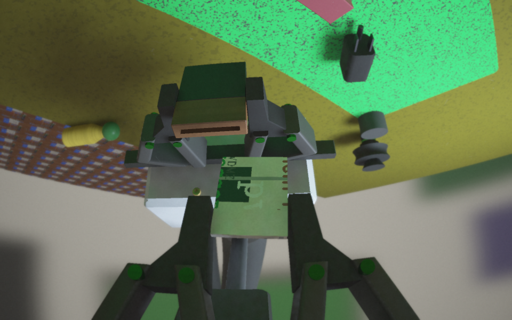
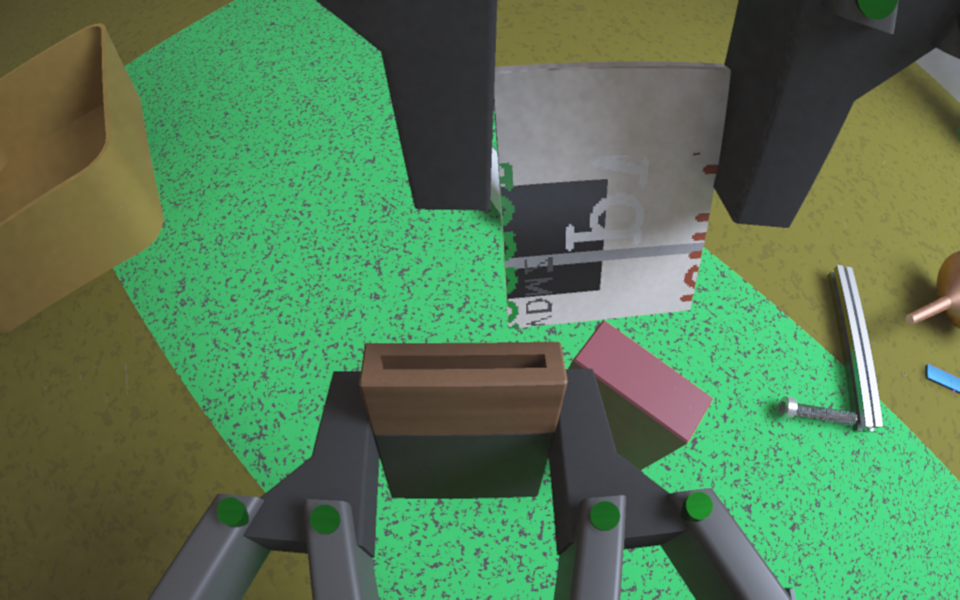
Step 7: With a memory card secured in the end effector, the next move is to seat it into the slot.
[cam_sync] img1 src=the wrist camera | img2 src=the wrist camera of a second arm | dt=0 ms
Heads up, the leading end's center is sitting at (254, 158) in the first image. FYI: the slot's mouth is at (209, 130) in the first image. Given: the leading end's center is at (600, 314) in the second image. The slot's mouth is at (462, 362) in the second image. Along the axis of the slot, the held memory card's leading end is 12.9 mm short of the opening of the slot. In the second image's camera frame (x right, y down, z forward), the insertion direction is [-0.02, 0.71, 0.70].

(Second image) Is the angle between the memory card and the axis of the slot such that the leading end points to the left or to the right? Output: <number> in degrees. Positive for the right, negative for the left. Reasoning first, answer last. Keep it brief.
Leading end at (600, 314)
30 mm back along its center line: (615, 83)
If it were straight, that would be at (650, 93)
The difference has a component of 32.2 px to the left
At about 10.26 px/mm, that's 32.2 / 10.26 = 3.1 mm
Its rear end leans asin(3.1 / 30) = 6° that way, so its leading end points to the right
So: +6

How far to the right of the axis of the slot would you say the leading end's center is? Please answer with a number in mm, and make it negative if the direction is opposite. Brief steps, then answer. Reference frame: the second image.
Leading end at (600, 314), slot at (462, 362)
Gap along the axis ≈ 12.9 mm
Pushed straight in, it lands at (584, 375)
Its miss has a component of 122.9 px to the right
Scale that way ≈ 6.87 px/mm
Offset = 122.9 / 6.87 = 17.9 mm
So: +17.9

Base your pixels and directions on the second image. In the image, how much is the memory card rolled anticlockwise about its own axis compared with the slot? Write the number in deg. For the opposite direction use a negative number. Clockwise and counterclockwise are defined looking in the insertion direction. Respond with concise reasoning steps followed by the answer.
Across its leading end, its midline runs from (507, 324) to (686, 305)
Matched to the slot, that would run from (507, 322) to (687, 307)
So it's rolled about 2° anticlockwise
So: +2

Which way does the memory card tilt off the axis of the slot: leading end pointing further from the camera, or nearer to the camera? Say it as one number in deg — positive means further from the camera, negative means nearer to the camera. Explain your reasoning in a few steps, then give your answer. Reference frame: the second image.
If it were straight, the memory card would be seen about 46° from end-on
It's seen about 49° from end-on
Its rear end leans 49 - 46 = 3° further from the camera, so its leading end points nearer to the camera
So: -3

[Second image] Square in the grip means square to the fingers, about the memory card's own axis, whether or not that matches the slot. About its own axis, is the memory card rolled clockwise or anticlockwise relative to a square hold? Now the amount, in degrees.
anticlockwise, 4°

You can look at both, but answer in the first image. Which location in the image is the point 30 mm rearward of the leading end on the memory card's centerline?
(248, 231)

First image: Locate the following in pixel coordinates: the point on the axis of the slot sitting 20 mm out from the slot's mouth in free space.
(205, 172)

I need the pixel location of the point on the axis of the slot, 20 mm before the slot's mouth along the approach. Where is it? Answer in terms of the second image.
(462, 257)

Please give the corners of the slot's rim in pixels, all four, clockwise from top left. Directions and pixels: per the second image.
(380, 355), (545, 354), (546, 367), (379, 369)

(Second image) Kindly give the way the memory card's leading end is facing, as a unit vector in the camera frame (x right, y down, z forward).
[0.07, 0.77, 0.64]

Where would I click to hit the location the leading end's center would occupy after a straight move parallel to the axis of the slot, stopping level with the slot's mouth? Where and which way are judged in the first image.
(254, 132)

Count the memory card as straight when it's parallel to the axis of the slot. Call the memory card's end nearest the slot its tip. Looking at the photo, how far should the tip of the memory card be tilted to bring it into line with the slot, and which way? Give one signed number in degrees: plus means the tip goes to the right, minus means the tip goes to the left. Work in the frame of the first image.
-6°

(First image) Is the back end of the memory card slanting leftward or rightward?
It slants leftward.
